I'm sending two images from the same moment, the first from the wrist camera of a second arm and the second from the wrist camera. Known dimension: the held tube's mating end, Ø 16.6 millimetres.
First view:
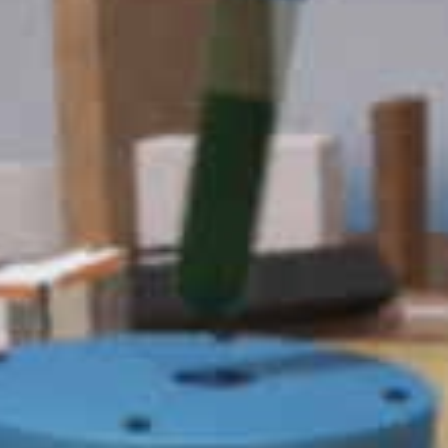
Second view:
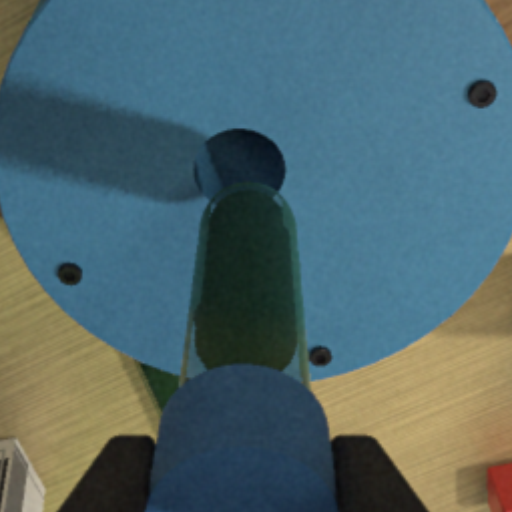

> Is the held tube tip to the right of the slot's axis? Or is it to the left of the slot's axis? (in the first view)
left
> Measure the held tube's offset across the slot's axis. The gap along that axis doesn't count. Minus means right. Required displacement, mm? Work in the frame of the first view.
-1.8 mm
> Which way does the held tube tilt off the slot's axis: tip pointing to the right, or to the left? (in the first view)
left
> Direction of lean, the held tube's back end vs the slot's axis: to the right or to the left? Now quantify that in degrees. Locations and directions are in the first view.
right, 7°
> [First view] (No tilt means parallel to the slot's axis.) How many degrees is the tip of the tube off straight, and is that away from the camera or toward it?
4°, away from the camera
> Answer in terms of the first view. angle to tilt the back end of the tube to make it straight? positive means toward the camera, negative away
-4°
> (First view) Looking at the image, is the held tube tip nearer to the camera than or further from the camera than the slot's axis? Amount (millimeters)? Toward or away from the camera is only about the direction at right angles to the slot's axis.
nearer, 0.7 mm
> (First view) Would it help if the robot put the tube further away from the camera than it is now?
Yes
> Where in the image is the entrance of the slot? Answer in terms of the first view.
(213,377)
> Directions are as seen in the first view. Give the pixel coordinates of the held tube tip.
(206,314)
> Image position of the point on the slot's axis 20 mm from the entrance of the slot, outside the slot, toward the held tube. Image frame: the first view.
(216,281)
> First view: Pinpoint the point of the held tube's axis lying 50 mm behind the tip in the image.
(244,70)
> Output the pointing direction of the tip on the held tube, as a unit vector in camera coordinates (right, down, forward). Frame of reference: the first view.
[-0.17, 0.92, 0.36]
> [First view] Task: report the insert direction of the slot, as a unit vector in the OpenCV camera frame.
[-0.05, 0.95, 0.31]
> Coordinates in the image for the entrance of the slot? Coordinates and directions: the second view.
(239,170)
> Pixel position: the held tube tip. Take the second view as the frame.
(248,211)
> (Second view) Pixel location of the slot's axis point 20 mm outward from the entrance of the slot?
(239,227)
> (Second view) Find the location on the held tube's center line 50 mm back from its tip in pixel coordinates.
(245,362)
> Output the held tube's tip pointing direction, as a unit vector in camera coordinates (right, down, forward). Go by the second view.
[0.01, -0.50, 0.87]
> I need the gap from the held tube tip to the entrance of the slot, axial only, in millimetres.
13.2 mm
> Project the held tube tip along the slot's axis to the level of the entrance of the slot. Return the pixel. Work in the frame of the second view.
(248,175)
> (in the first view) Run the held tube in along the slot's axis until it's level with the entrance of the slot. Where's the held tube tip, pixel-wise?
(204,378)
